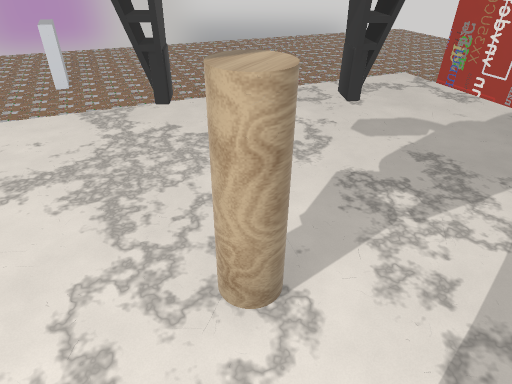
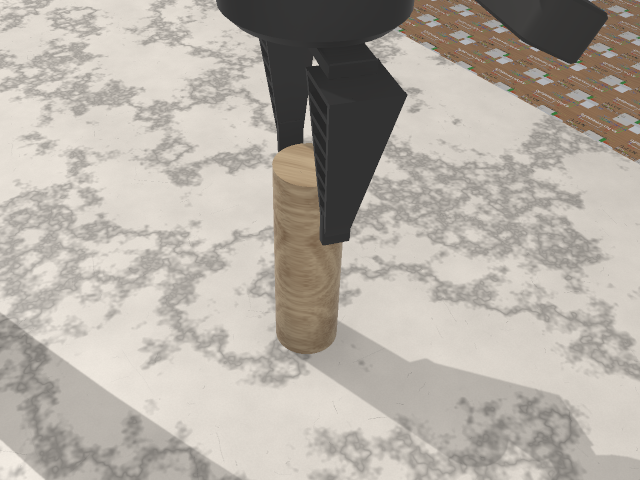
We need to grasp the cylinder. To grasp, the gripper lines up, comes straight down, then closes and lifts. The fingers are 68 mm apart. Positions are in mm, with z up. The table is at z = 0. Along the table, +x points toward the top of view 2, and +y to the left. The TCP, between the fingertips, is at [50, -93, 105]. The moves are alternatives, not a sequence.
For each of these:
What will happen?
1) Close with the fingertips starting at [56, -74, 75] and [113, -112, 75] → A finger hits the cylinder on the way in.
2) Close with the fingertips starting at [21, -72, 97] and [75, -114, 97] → It's held firmly, and lifts cleanly.
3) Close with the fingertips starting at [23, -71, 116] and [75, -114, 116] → It's held firmly, and lifts cleanly.
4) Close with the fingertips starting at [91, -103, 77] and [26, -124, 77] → It slips out as the fingers close.
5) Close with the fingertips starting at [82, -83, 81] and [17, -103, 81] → It's held firmly, and lifts cleanly.
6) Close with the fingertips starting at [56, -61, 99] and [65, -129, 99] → It's held firmly, and lifts cleanly.
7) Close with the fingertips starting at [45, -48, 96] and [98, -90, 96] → The fingers miss it, and close on air.
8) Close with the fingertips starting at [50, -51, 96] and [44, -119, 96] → It's held firmly, and lifts cleanly.
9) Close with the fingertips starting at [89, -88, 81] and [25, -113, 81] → It's held firmly, and lifts cleanly.
